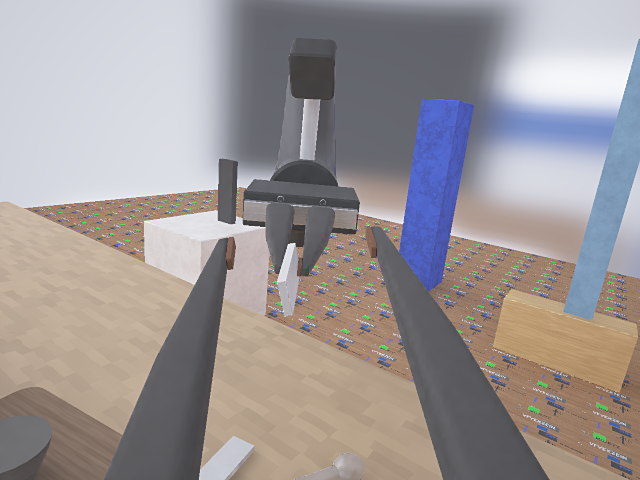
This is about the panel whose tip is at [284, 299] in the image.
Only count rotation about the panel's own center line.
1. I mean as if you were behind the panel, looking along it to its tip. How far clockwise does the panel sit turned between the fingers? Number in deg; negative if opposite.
15

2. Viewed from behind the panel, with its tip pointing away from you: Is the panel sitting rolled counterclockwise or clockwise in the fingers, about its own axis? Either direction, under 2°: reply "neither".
clockwise
